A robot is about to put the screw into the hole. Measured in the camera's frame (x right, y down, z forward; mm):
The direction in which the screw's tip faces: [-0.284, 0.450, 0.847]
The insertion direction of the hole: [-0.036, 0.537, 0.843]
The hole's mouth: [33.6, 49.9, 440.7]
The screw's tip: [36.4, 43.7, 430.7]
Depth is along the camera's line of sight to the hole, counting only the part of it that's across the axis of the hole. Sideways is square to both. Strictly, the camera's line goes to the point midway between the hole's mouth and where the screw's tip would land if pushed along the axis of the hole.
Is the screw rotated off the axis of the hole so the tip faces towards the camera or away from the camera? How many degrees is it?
away, 1°
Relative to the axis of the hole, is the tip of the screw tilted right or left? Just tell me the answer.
left
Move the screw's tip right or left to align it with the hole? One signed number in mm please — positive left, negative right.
2.3
